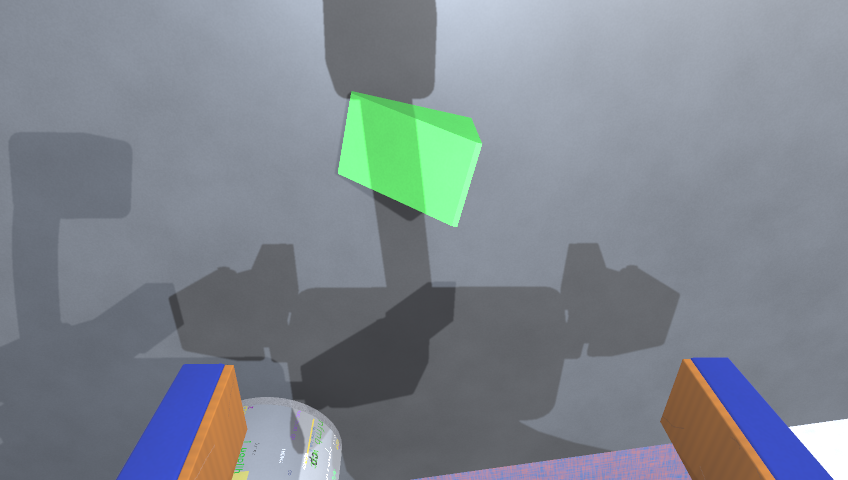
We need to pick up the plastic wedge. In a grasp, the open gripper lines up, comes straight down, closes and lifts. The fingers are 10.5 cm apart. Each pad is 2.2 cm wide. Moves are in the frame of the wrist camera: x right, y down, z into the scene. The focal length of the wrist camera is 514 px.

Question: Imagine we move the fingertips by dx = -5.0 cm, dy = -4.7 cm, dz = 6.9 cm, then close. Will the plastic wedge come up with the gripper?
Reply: No.
